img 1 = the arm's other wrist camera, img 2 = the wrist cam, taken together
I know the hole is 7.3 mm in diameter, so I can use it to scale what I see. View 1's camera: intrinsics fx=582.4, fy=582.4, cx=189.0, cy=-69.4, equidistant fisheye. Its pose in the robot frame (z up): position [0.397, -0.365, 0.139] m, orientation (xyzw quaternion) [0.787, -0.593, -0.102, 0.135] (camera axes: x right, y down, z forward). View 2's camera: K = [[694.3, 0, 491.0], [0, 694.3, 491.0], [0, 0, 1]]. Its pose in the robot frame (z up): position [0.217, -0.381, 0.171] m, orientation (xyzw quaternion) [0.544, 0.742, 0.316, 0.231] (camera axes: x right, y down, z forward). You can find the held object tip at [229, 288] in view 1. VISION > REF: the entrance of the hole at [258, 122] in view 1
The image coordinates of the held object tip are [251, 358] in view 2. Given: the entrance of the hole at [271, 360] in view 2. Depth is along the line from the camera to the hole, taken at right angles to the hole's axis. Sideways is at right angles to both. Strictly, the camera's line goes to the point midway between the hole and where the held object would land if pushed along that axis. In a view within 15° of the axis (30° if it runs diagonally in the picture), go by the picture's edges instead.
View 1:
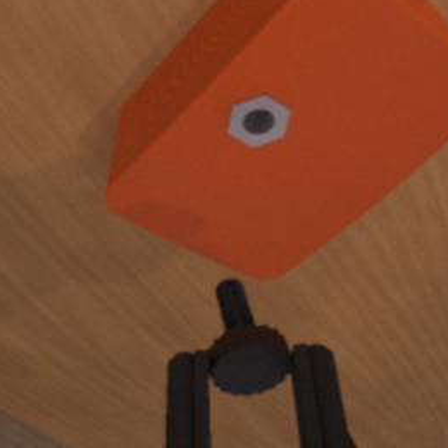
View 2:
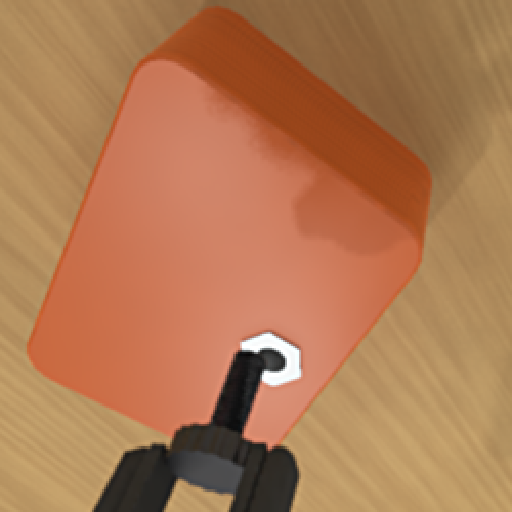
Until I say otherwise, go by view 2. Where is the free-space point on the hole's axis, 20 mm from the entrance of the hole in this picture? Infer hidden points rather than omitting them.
[250, 415]
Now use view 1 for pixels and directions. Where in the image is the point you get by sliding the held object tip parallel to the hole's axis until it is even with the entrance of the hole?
[223, 190]
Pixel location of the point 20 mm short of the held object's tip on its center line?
[247, 354]
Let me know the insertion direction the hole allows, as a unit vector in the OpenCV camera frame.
[0.00, -0.33, 0.94]
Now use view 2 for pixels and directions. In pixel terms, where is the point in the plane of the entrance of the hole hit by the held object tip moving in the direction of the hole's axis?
[284, 276]
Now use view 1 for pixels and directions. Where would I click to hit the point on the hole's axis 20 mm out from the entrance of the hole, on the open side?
[268, 184]
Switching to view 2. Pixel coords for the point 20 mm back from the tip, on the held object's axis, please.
[217, 451]
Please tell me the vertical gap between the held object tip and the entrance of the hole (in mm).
29.6 mm
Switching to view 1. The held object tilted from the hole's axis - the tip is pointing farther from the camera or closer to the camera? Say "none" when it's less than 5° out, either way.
Farther
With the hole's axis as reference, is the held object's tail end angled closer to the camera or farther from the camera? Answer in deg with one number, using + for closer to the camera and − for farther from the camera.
14
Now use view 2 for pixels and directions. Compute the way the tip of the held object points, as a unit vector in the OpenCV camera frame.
[0.11, -0.87, 0.48]
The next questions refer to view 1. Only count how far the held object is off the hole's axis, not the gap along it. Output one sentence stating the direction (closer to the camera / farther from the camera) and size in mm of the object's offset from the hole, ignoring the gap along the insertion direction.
The object is 20.4 mm farther from the camera.
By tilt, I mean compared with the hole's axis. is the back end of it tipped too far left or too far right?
right
